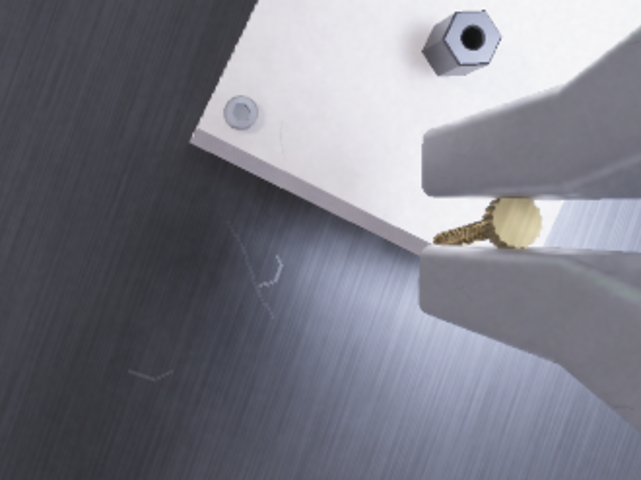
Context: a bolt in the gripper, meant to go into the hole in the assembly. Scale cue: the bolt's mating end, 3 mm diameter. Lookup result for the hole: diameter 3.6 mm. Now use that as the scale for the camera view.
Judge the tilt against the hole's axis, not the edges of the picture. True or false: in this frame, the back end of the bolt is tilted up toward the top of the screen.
True
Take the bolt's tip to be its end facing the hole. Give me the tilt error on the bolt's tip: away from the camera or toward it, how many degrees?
Toward the camera, 8°
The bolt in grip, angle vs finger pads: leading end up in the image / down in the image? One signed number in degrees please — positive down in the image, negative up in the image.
9
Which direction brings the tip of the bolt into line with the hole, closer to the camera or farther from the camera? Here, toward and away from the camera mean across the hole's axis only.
Farther
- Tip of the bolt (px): (441, 242)
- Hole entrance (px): (473, 37)
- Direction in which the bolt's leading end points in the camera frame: [-0.20, 0.14, 0.97]
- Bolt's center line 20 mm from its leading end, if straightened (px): (492, 246)
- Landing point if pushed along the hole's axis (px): (420, 240)
